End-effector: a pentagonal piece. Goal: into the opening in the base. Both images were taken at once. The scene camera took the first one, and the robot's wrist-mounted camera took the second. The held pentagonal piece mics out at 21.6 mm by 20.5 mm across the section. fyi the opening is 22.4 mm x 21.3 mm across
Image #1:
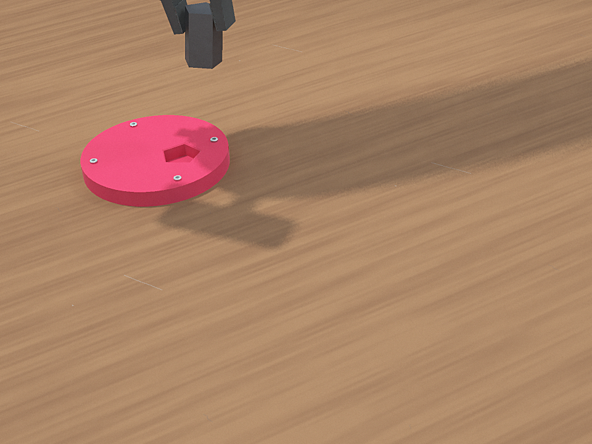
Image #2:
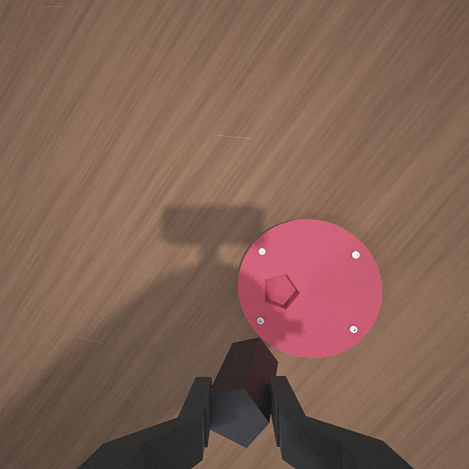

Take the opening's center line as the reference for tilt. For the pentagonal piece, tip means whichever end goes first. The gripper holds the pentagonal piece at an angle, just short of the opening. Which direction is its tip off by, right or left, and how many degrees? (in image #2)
Right, 2 degrees
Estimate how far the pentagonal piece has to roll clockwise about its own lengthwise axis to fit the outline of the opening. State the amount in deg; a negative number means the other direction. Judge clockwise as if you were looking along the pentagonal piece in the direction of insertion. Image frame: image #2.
2
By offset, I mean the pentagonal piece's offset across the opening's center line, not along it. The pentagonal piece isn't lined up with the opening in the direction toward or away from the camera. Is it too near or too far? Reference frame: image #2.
Too far
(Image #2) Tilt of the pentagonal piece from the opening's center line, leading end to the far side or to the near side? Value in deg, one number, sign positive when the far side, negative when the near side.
-7
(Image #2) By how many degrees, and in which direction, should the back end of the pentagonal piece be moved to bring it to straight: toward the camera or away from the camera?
7°, toward the camera
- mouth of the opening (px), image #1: [180, 153]
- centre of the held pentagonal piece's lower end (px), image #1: [202, 62]
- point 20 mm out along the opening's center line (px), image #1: [176, 123]
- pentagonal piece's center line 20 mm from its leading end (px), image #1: [202, 28]
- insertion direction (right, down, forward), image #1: [0.05, 0.82, 0.57]
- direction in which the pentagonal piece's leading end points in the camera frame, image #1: [-0.05, 0.87, 0.50]
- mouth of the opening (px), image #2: [280, 291]
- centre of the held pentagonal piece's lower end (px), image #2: [252, 358]
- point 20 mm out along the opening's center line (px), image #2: [279, 300]
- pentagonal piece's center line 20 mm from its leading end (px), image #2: [242, 391]
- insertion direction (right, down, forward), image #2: [0.20, -0.01, 0.98]
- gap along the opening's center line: 52.2 mm
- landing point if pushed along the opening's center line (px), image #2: [263, 319]
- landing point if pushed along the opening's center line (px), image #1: [211, 140]
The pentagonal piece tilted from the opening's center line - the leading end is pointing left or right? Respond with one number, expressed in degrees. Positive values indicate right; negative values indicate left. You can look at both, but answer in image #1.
-6
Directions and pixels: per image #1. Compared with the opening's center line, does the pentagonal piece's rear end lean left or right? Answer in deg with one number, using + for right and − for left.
6
